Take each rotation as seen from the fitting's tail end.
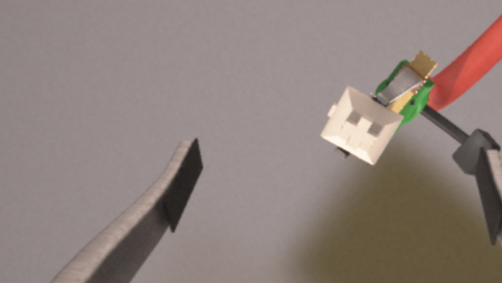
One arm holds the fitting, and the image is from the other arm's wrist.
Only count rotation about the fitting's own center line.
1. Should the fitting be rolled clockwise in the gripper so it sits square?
no
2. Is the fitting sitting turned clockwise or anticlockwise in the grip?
clockwise
